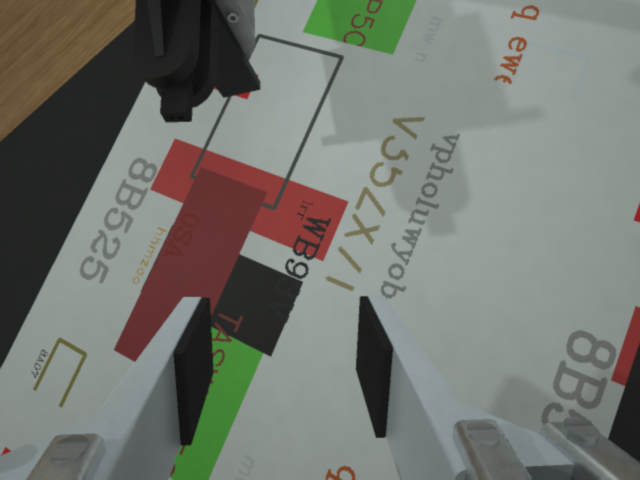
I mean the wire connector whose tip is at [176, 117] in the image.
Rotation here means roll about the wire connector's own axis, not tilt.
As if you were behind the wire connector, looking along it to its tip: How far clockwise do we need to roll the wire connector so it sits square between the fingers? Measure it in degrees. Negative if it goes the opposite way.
15
